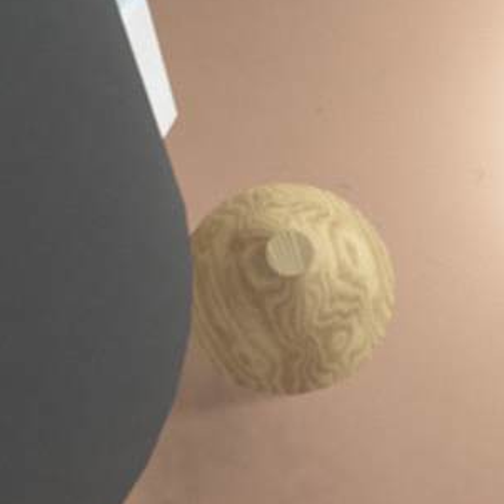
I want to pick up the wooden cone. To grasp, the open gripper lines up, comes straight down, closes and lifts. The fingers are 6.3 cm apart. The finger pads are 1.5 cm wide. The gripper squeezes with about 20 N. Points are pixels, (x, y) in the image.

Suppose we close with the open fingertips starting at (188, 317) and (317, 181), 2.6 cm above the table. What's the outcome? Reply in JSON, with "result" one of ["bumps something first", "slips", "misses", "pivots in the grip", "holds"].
{"result": "slips"}
